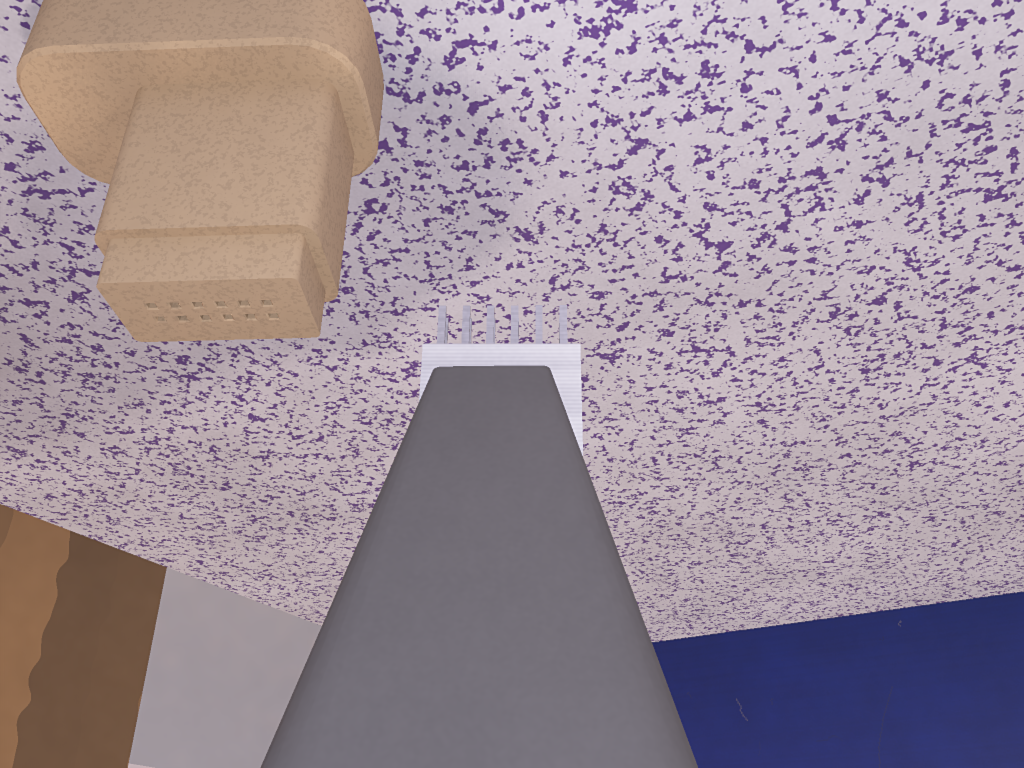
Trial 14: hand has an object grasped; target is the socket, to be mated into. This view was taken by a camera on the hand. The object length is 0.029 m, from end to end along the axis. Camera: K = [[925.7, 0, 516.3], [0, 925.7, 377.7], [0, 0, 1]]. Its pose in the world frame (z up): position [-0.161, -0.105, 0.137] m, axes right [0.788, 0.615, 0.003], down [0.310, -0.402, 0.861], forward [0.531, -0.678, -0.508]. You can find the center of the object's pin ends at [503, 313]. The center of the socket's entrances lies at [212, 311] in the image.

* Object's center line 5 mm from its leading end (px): [502, 343]
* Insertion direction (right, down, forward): [0.00, -0.86, 0.51]
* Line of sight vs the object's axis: 58°
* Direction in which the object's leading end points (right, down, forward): [0.01, -0.89, 0.47]
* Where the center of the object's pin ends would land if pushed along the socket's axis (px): [503, 298]
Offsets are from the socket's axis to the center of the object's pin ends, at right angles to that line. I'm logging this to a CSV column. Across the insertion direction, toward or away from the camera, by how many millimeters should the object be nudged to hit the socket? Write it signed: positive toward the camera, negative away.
-12
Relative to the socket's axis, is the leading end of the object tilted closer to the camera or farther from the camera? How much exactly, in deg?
Closer, 3°
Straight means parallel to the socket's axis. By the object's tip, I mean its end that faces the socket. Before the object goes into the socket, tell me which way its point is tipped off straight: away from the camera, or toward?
Toward
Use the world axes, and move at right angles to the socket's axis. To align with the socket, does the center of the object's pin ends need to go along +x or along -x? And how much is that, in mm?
-x, 33 mm
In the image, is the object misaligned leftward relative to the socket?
No
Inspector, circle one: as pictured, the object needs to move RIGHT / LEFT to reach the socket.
Left
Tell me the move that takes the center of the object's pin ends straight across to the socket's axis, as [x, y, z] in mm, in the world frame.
[-32.8, -29.7, 0.0]
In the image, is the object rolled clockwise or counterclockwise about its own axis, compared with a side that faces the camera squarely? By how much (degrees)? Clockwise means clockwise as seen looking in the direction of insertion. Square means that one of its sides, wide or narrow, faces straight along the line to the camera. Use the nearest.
Counterclockwise, 2°
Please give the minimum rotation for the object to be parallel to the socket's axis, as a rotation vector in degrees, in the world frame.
[-3, -1, 0]
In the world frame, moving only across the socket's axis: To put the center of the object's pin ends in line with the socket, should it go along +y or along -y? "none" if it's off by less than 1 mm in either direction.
-y
